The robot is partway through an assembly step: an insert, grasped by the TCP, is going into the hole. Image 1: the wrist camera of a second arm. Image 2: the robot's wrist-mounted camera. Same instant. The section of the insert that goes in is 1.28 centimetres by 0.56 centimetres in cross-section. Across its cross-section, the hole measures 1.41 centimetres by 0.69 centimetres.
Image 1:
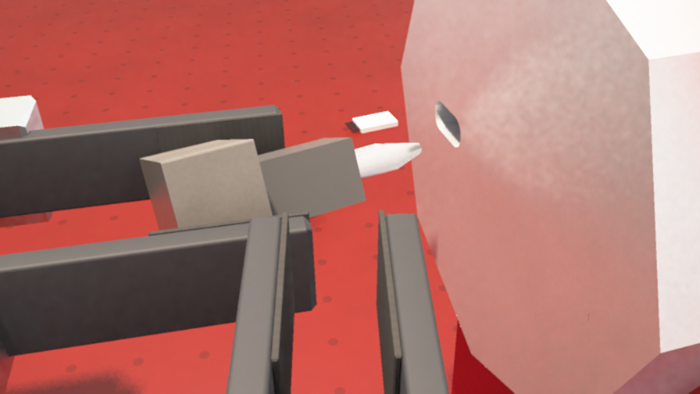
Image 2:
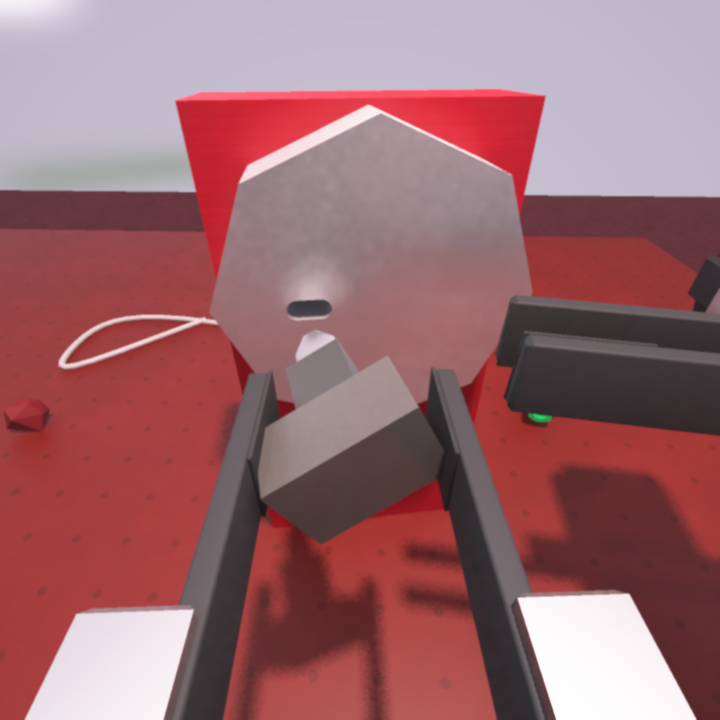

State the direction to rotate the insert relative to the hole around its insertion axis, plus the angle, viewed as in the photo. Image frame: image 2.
clockwise, 26.2°
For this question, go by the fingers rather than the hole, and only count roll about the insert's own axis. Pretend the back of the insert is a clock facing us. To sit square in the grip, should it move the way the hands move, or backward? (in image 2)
It should move the way the hands move, 26.1°.
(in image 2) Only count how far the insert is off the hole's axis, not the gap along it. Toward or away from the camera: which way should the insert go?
Toward the camera
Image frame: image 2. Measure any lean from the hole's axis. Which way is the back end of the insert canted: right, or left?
It's canted right.
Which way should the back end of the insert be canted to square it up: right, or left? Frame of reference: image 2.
It should be canted left.
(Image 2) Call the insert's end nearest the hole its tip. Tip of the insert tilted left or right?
Left
